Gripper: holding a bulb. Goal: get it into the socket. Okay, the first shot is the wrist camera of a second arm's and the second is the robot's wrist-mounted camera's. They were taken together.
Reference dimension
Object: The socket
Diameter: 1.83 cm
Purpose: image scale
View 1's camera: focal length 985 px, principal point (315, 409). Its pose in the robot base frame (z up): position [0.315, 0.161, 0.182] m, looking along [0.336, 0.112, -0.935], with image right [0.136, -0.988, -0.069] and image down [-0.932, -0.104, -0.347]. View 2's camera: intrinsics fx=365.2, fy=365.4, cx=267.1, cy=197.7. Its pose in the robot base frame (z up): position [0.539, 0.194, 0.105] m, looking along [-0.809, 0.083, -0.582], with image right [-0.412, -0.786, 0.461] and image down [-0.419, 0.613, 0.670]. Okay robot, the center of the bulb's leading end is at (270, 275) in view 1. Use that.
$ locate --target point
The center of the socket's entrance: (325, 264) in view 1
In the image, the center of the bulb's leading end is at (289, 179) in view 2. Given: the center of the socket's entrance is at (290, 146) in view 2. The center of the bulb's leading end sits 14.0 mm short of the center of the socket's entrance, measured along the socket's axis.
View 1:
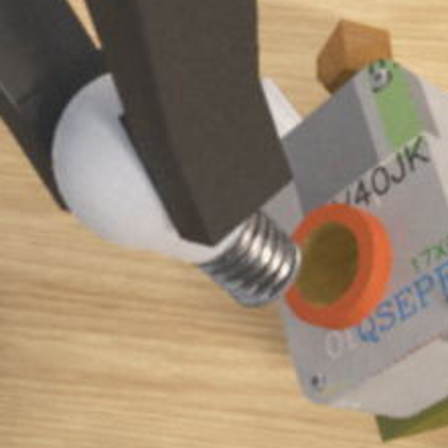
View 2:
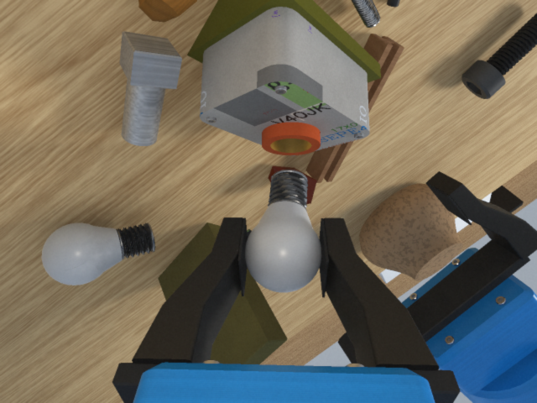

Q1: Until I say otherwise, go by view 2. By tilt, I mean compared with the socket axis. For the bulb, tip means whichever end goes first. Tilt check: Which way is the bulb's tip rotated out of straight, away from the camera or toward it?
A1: The tip is rotated 21° away from the camera.
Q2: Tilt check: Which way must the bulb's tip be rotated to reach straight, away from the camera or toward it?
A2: The tip must be rotated 21° toward the camera.
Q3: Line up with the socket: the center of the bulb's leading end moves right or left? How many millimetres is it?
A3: right, 0.6 mm
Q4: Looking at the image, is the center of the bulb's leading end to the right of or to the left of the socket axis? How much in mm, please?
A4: left, 0.6 mm
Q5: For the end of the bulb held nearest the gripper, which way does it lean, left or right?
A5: left
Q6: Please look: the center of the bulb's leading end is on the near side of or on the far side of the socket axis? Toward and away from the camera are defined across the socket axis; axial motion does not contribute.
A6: far side
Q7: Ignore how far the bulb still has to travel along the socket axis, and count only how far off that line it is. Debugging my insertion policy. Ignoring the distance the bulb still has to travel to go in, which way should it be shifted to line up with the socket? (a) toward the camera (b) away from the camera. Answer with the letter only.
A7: a
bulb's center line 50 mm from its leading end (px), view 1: (84, 108)
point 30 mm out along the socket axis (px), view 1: (219, 229)
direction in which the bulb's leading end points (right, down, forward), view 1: [0.58, 0.46, 0.67]
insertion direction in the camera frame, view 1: [0.67, 0.11, 0.73]
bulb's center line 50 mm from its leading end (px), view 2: (280, 286)
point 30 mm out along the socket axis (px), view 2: (290, 212)
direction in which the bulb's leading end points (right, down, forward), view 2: [0.10, -0.84, 0.54]
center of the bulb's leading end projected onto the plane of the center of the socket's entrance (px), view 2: (289, 150)
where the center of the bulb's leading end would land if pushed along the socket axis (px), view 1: (317, 289)
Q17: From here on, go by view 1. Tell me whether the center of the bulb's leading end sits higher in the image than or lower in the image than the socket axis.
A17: lower
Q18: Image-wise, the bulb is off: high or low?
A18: Low
